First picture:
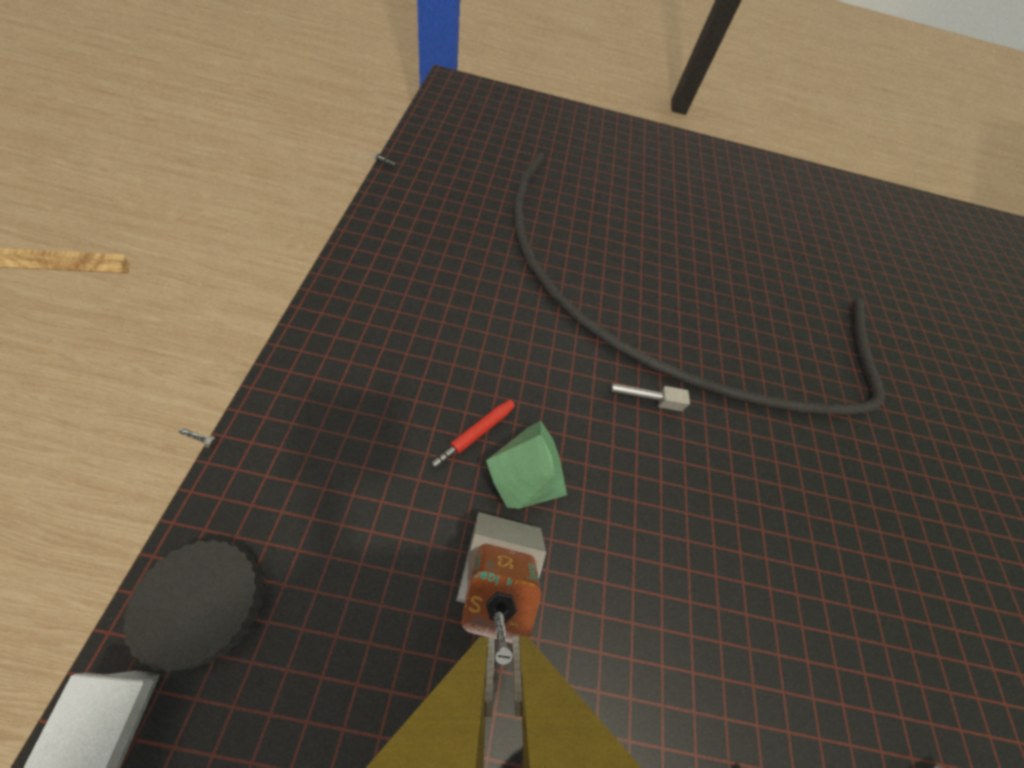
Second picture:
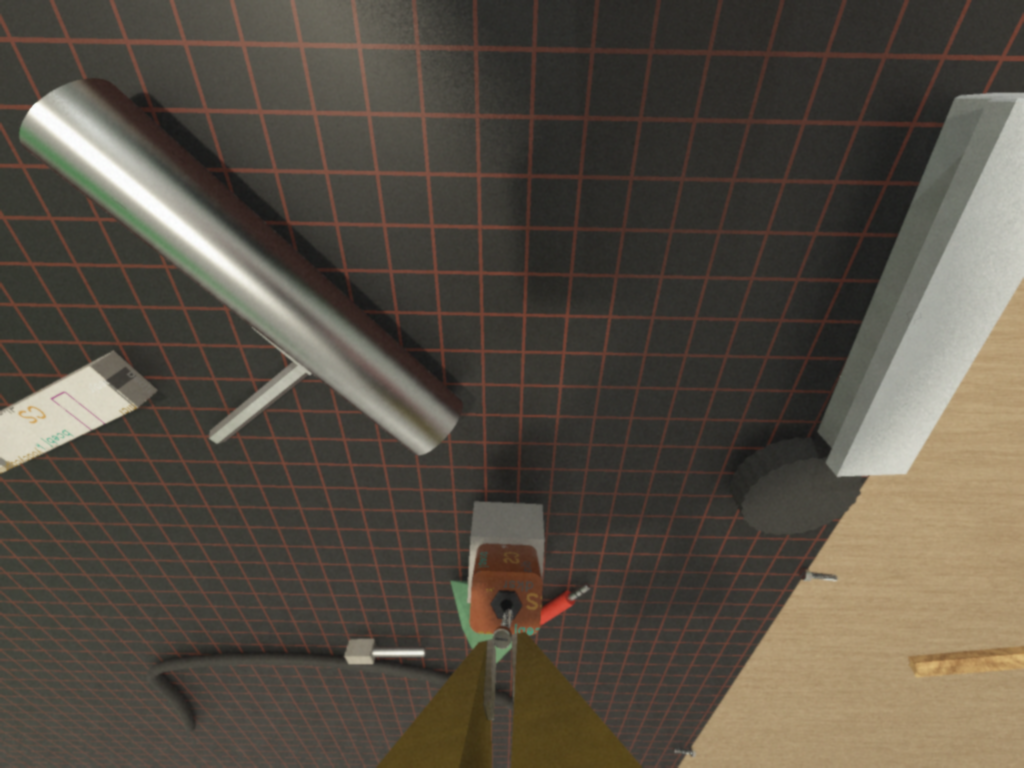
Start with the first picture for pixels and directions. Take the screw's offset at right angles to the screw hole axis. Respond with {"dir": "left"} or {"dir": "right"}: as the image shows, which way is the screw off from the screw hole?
{"dir": "left"}
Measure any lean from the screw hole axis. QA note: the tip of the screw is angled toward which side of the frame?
Left
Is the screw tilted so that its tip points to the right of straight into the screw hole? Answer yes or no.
no
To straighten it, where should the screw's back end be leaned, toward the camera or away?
It should be leaned toward the camera.
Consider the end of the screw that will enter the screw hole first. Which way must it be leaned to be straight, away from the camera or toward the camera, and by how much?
Away from the camera, 8°
